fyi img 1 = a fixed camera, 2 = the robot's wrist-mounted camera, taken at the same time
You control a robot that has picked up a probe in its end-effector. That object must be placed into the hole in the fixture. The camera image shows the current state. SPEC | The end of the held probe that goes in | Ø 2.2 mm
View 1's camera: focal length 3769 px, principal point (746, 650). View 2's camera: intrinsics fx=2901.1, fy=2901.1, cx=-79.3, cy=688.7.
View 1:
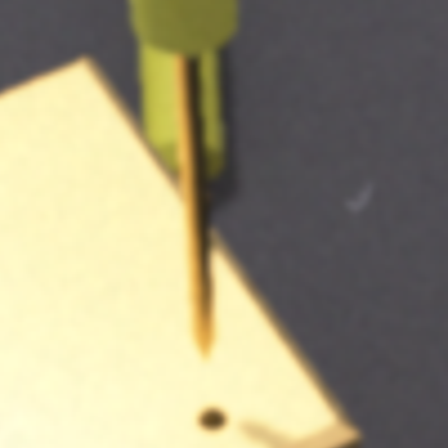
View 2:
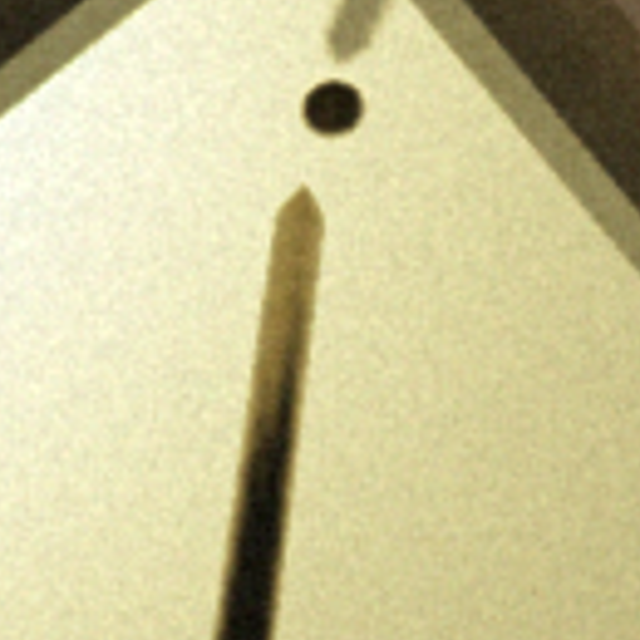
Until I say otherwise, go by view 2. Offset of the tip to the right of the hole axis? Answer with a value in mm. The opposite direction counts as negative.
-1.5
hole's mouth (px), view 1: (212, 418)
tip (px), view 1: (205, 361)
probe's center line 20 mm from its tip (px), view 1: (196, 198)
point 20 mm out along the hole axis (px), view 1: (200, 277)
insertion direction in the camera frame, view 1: [-0.07, 0.53, 0.84]
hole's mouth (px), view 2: (333, 109)
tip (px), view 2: (304, 186)
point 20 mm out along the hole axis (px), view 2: (350, 333)
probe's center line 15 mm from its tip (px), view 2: (280, 364)
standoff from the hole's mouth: 6.5 mm
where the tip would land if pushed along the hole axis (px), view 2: (300, 120)
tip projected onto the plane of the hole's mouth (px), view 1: (209, 405)
